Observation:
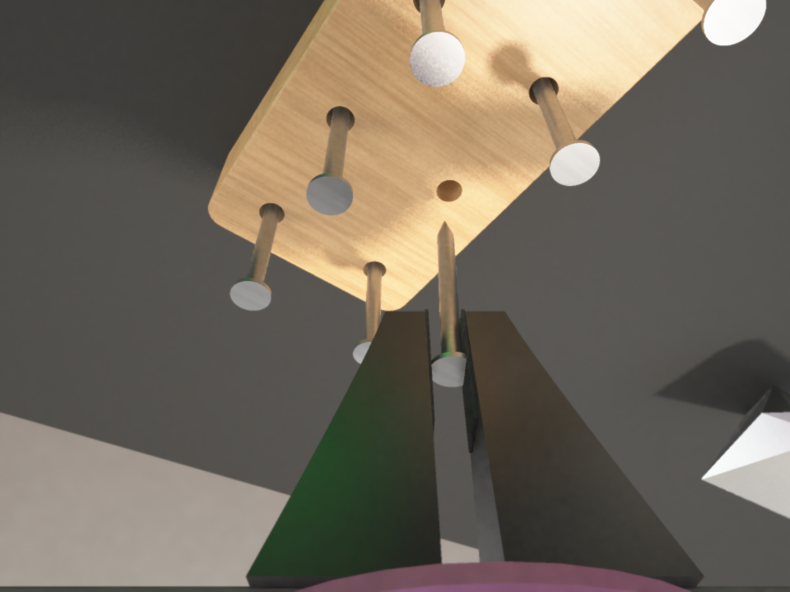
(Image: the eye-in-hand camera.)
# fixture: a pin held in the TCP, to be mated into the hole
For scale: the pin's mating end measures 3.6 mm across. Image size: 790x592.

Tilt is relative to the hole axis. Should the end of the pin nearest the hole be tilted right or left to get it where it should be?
left
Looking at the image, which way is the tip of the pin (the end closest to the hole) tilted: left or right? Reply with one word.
right
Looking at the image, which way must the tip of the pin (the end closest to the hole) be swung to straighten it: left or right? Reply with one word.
left
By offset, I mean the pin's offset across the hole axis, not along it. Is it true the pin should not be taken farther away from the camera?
Yes
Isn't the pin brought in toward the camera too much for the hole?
No
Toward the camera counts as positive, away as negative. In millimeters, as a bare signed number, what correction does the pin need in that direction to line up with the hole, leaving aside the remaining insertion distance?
3
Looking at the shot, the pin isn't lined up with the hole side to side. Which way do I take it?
Right
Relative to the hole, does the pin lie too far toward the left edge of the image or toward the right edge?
It lies too far toward the left edge.
